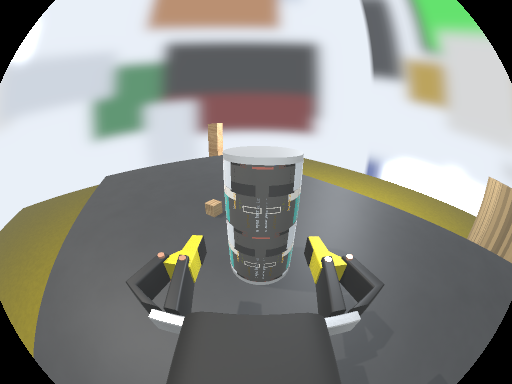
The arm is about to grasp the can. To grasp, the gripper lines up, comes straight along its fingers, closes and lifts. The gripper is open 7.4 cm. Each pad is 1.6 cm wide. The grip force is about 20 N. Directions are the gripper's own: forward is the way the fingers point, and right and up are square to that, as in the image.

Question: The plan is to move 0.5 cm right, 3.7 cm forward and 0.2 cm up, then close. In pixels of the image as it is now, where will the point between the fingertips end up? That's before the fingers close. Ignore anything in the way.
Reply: [261, 218]

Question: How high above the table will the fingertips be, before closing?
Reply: 6.3 cm

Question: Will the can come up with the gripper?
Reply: Yes
